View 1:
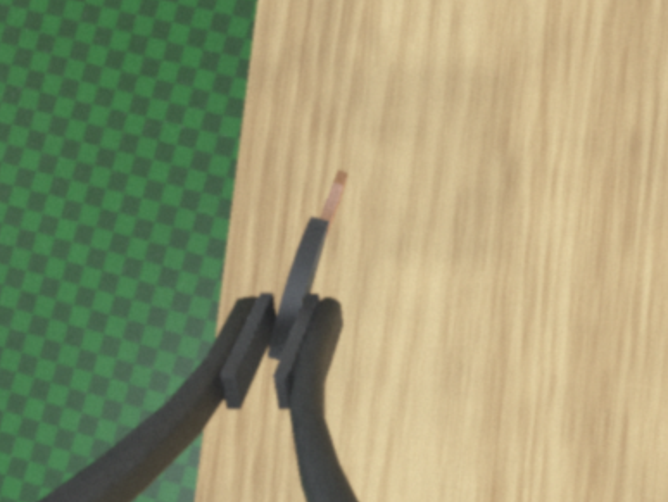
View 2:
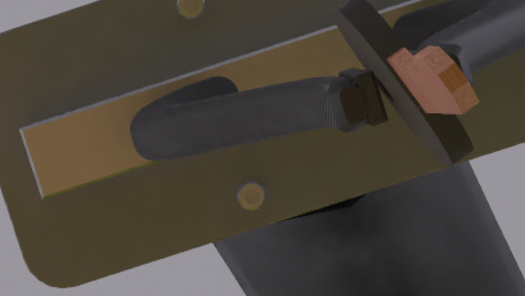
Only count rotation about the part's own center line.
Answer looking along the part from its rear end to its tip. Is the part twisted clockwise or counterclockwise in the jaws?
Clockwise
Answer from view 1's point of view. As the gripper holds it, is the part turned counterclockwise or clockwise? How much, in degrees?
Clockwise, 18.8°
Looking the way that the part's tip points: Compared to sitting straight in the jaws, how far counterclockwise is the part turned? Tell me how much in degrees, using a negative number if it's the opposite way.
-18.8
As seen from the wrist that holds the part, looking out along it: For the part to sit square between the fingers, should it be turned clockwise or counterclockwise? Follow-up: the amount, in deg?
Counterclockwise, 18.8°
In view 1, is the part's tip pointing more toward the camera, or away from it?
Away
